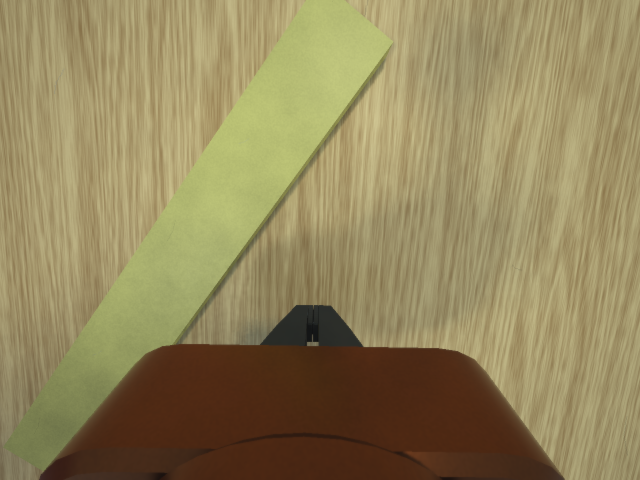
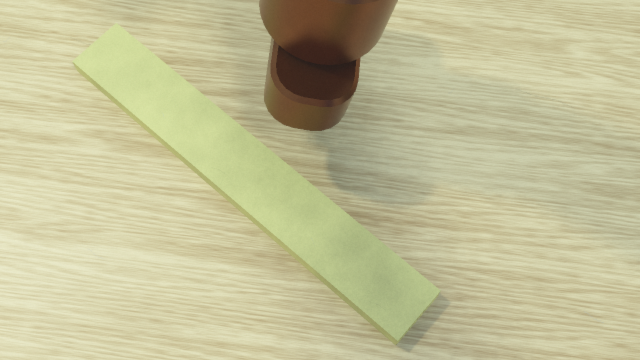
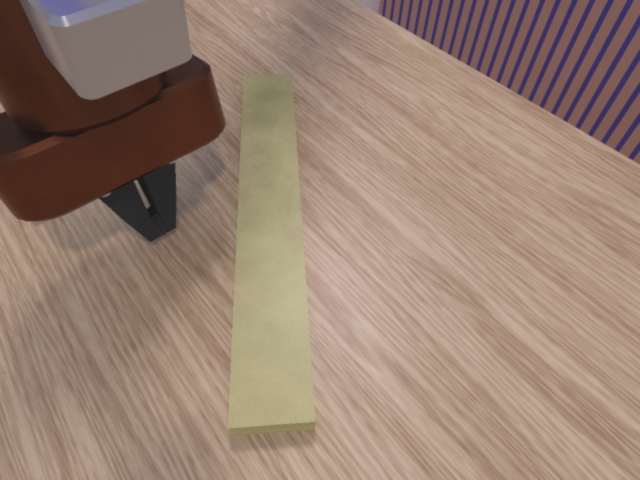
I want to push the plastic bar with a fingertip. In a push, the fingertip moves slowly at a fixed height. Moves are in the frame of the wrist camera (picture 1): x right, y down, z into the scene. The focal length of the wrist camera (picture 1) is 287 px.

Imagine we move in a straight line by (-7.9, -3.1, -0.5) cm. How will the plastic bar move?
It slides along with almost no turn.

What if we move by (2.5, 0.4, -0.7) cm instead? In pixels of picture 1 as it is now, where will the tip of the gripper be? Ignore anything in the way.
(369, 326)

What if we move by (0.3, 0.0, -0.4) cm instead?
(320, 315)

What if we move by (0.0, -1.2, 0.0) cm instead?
(313, 287)
